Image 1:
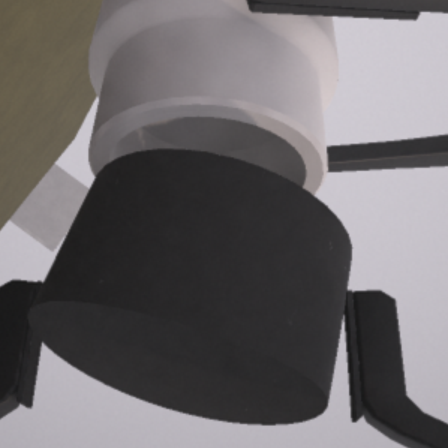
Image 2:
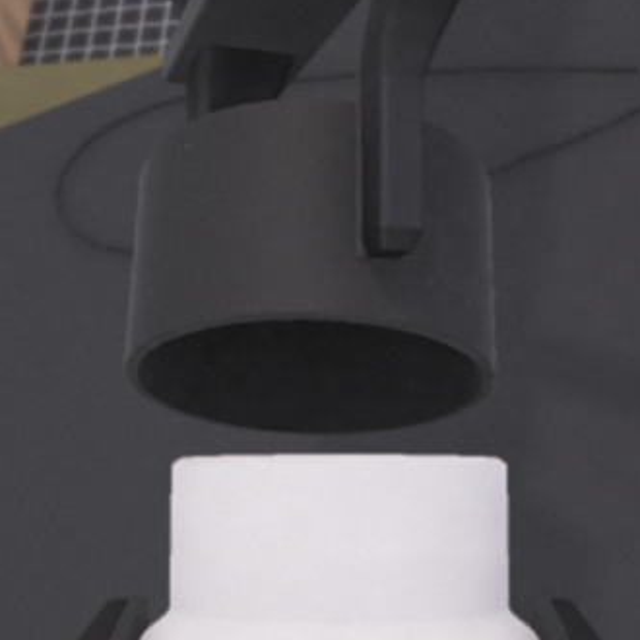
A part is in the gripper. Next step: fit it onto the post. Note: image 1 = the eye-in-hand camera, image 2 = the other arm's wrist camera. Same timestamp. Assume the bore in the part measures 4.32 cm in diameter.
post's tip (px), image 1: (207, 176)
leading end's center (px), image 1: (217, 236)
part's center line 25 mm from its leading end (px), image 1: (175, 367)
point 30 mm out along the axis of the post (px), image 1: (198, 341)
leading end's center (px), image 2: (310, 383)
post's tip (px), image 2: (339, 459)
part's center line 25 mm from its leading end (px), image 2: (315, 205)
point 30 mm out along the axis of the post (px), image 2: (339, 228)
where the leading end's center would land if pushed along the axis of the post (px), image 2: (310, 459)
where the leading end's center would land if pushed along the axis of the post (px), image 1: (219, 189)
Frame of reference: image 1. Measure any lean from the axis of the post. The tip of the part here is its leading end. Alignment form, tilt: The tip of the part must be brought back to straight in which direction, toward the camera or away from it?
The tip must be brought back 4° toward the camera.
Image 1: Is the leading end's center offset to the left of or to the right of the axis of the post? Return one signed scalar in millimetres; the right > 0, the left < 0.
+2.3
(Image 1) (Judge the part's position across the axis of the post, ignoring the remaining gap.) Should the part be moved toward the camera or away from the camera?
toward the camera
